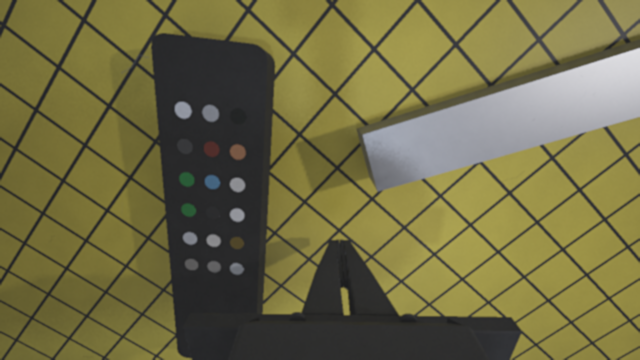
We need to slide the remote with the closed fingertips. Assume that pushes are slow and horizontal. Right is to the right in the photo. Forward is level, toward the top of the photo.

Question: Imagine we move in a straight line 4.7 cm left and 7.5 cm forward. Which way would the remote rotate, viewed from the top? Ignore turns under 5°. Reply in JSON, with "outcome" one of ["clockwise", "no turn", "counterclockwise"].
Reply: {"outcome": "counterclockwise"}

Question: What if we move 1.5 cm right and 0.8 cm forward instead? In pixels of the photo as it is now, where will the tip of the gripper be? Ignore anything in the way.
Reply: (368, 230)

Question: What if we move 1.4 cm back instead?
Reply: (338, 264)

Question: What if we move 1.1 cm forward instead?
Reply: (339, 224)
